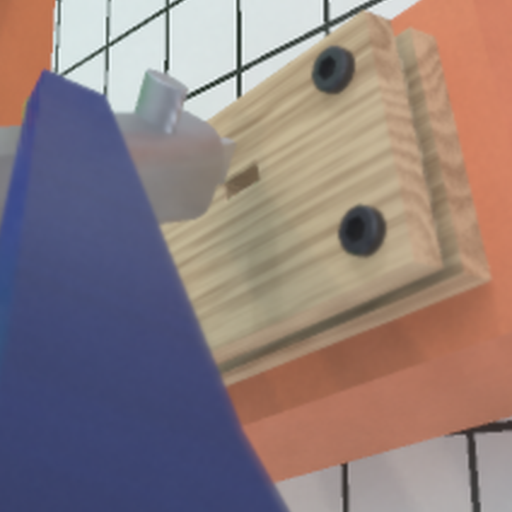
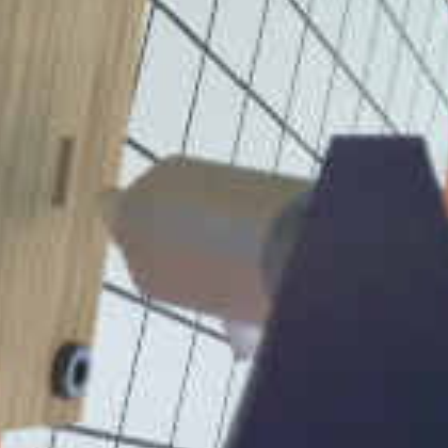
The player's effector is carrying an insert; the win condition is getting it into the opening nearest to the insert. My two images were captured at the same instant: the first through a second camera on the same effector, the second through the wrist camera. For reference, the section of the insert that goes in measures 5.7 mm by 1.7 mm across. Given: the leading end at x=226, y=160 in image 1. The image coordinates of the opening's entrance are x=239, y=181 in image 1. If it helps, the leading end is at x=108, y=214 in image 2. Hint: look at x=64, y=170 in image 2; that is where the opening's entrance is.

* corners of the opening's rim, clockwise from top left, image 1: x=222, y=182, x=255, y=162, x=257, y=179, x=224, y=199
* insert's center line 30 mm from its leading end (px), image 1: x=40, y=178
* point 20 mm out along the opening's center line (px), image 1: x=111, y=147
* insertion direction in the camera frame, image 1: [0.86, 0.21, 0.46]
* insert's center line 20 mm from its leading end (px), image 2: x=271, y=251
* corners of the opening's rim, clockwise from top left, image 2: x=63, y=134, x=76, y=138, x=65, y=206, x=52, y=204
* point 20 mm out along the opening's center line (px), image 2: x=262, y=199
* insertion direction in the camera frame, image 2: [-0.95, -0.14, 0.27]
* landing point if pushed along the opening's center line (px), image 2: x=59, y=207
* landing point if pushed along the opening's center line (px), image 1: x=257, y=169
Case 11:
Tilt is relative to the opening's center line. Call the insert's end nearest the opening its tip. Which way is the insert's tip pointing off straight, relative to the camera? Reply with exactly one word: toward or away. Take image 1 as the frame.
away
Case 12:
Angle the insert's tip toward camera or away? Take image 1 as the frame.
toward
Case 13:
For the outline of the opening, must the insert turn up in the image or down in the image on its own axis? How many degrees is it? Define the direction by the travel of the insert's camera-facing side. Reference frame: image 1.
down, 41 deg
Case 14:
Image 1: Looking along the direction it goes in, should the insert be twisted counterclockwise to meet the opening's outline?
No.
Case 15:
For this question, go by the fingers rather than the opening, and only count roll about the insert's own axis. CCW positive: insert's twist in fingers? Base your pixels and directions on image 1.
+12°
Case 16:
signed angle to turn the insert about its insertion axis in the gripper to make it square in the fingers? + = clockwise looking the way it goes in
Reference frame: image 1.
+12°
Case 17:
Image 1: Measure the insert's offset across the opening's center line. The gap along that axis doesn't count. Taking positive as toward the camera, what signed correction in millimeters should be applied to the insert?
-2.8 mm
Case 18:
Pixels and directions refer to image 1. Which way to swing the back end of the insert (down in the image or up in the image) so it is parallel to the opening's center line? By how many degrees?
up, 14 deg
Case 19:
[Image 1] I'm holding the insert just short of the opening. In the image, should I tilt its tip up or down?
Down
